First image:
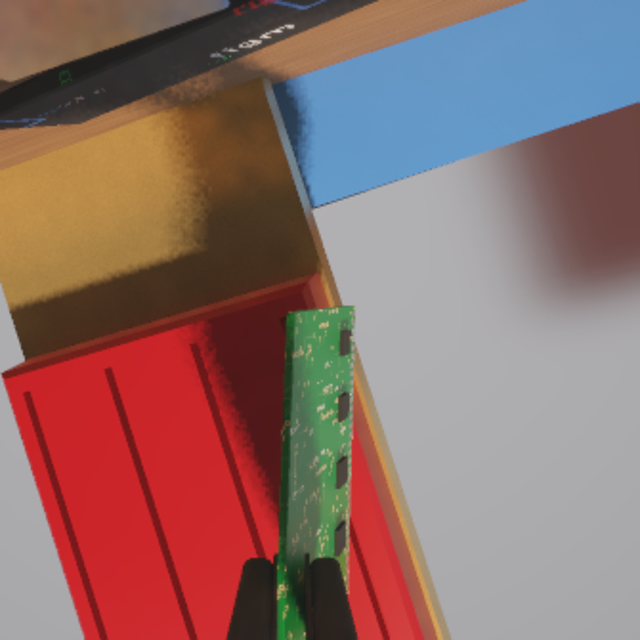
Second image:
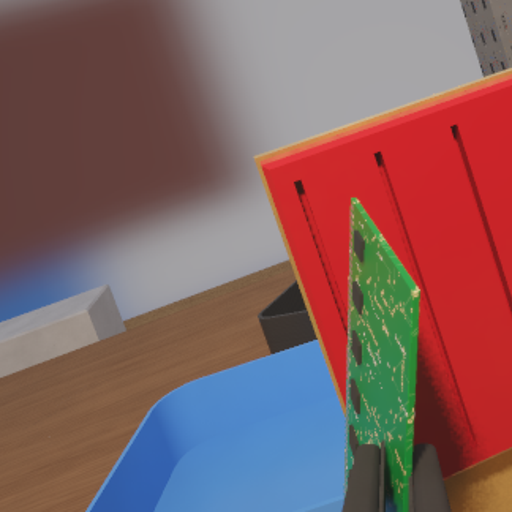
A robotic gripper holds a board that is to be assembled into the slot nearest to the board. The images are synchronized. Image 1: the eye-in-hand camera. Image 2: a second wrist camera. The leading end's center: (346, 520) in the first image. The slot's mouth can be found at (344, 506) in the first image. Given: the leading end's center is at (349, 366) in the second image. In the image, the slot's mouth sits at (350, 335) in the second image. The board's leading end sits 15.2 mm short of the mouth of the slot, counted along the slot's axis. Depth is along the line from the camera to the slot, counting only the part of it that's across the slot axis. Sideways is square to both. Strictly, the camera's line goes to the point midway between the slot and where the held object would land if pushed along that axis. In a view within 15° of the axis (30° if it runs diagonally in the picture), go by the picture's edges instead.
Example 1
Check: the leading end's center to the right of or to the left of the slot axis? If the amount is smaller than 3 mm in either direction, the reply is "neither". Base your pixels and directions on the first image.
neither
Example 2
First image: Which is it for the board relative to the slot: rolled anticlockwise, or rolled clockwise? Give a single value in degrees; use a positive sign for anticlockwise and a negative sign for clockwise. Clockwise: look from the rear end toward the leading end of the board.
-18
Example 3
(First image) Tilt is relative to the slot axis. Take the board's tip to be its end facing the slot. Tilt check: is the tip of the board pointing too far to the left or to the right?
right
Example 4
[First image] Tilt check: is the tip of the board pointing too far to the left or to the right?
right
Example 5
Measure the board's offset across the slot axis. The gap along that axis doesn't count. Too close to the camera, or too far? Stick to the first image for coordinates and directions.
Too close.
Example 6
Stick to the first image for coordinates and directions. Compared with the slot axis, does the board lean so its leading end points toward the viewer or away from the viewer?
away
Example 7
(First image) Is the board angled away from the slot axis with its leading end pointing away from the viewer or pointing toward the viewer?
away
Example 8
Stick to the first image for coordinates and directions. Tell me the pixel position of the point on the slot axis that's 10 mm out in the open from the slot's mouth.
(338, 524)
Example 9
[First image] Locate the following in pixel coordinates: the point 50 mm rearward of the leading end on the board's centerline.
(292, 597)
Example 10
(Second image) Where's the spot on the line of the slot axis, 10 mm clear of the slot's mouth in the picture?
(355, 346)
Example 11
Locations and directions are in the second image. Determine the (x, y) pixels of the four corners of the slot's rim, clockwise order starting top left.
(295, 188), (303, 185), (402, 475), (395, 478)
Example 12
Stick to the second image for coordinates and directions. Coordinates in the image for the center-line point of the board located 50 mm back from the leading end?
(396, 492)
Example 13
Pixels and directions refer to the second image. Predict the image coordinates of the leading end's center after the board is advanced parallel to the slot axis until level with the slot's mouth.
(341, 347)
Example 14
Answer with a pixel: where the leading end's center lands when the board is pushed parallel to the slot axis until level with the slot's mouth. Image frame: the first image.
(355, 493)
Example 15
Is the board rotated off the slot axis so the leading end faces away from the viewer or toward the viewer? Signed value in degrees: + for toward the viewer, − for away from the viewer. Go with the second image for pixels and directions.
10
